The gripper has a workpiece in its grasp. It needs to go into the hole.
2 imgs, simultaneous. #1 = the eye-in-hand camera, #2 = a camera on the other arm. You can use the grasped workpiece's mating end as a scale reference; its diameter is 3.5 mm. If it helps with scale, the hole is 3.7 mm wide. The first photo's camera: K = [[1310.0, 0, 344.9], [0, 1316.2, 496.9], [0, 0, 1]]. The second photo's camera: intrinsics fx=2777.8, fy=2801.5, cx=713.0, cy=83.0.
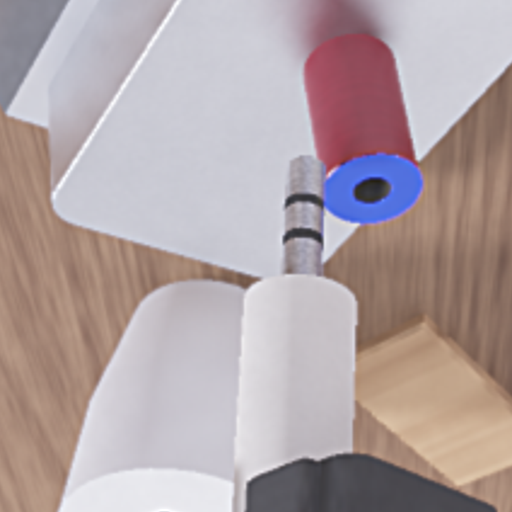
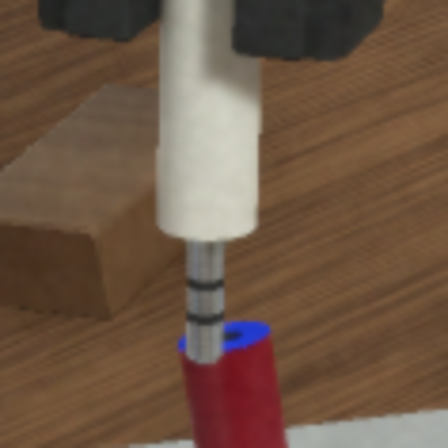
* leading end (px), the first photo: [306, 163]
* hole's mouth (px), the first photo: [372, 190]
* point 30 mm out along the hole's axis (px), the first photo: [425, 474]
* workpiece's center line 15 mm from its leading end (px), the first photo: [299, 313]
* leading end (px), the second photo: [204, 358]
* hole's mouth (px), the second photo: [224, 337]
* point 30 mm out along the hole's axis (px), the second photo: [178, 46]
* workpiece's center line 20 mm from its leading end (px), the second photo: [208, 164]
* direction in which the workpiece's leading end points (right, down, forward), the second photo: [-0.07, 0.96, 0.28]
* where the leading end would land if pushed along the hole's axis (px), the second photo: [204, 362]
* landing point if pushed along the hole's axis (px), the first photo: [305, 159]
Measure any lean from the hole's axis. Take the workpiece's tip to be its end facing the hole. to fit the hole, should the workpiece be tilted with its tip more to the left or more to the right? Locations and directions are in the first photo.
left
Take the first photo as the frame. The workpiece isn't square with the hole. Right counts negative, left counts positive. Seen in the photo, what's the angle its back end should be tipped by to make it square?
-10°
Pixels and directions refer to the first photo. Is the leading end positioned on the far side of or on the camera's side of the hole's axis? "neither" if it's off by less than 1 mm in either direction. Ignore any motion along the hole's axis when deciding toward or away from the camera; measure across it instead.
camera's side
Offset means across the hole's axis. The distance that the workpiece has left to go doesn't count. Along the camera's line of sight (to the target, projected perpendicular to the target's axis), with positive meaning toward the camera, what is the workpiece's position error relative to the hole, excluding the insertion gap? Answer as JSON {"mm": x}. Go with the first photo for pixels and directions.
{"mm": 5.6}
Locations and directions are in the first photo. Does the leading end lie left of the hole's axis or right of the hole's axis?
left
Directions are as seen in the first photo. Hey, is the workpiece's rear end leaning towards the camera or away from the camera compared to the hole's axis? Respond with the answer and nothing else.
away
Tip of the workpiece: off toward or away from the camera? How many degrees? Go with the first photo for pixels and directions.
Toward, 5°
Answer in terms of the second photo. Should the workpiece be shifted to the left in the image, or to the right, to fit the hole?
It should be shifted to the right.
